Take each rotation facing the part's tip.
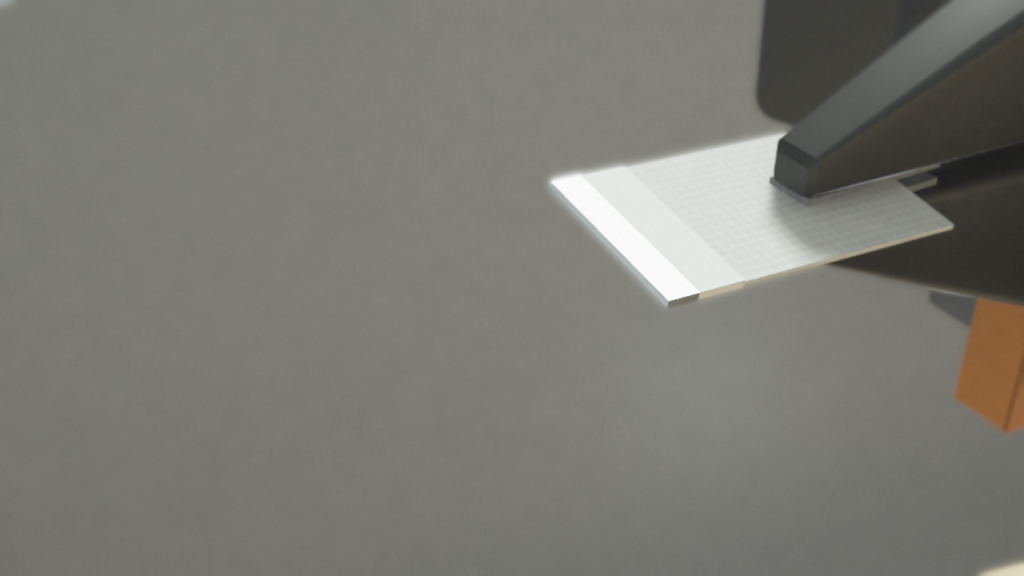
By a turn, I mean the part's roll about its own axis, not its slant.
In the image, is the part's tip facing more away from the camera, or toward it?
Toward
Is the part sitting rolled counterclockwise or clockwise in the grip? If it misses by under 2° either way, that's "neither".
Clockwise
